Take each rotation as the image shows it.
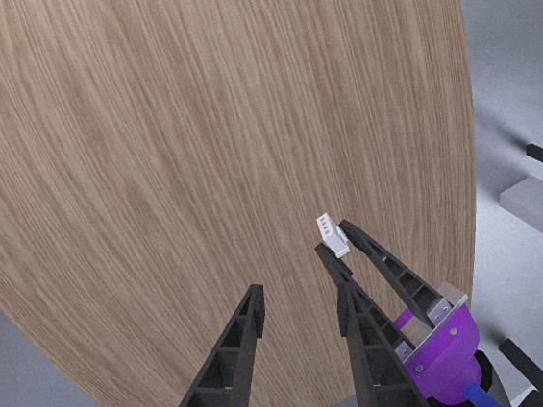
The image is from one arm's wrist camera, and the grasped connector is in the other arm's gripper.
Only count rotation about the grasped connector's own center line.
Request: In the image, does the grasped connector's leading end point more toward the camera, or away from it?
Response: Toward
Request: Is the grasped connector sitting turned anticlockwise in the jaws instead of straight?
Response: No
